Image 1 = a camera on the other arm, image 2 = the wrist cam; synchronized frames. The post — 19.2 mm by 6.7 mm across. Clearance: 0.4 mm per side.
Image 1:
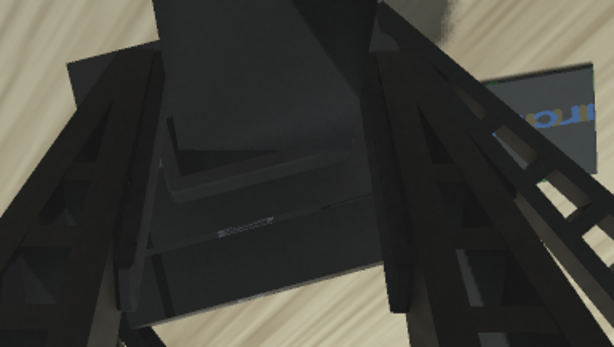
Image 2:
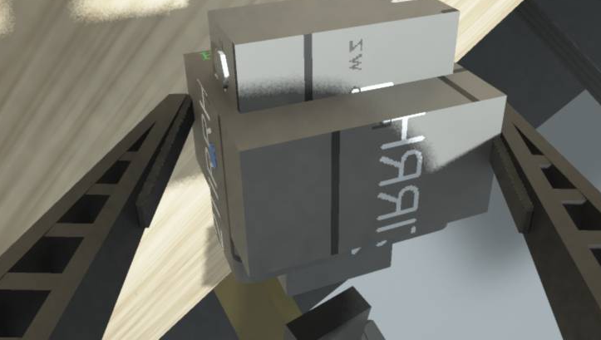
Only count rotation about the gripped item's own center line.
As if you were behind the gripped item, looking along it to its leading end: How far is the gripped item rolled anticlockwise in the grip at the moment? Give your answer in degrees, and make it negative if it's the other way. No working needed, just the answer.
24

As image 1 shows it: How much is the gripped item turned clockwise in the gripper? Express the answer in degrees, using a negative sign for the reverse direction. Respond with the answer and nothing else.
24

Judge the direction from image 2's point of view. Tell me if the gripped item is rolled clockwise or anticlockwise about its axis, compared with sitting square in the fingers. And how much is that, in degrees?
24° anticlockwise

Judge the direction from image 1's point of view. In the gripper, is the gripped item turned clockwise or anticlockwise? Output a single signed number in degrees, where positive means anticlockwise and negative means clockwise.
-24
